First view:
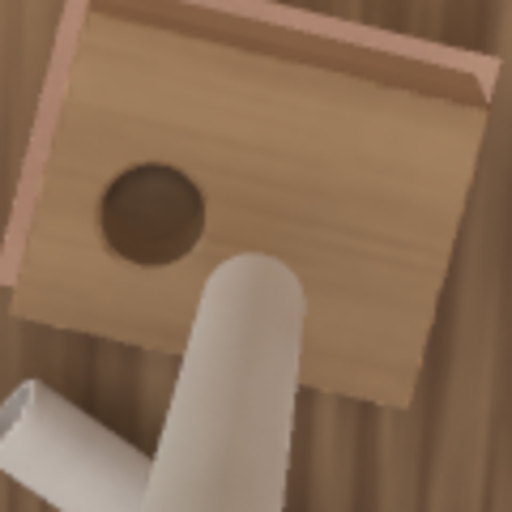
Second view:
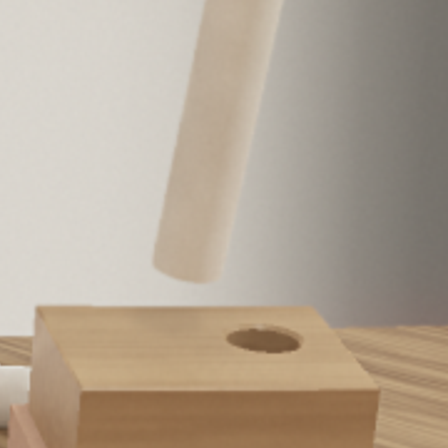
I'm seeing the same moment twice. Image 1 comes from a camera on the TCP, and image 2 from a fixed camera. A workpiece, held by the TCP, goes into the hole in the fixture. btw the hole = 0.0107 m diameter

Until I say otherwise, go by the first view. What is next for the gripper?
Swing the workpiece's rear end 3 degrees right and 6 degrees farther from the camera, pivoting on its leading end. Move the workpiece 0.99 cm left and 0.64 cm closer to the camera. Then push it straight in.
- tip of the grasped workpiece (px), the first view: (253, 304)
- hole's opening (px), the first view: (152, 217)
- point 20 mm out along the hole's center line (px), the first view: (150, 277)
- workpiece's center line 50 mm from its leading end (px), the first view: (228, 430)
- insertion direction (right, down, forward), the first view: [-0.04, -0.15, 0.99]
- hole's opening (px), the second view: (263, 338)
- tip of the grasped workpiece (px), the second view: (186, 267)
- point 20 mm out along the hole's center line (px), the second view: (277, 203)
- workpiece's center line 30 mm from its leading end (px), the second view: (229, 66)
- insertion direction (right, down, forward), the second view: [-0.10, 0.91, 0.41]
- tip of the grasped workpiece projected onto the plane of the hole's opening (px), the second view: (180, 328)
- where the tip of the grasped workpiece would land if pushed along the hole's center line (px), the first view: (251, 276)
